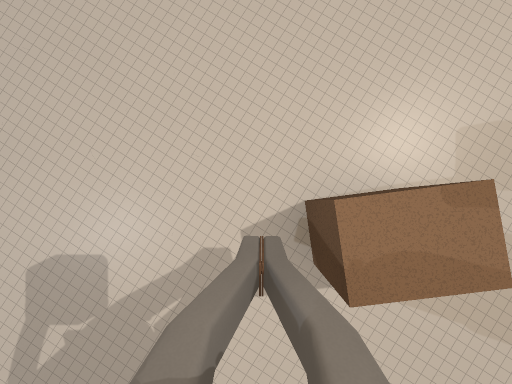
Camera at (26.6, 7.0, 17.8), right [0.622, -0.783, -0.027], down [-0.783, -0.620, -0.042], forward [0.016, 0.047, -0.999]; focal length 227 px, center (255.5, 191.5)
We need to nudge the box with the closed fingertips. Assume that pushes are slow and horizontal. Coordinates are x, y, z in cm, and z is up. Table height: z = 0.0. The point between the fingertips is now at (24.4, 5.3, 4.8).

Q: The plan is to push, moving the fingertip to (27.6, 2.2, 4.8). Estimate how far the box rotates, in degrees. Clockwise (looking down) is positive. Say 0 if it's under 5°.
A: 0
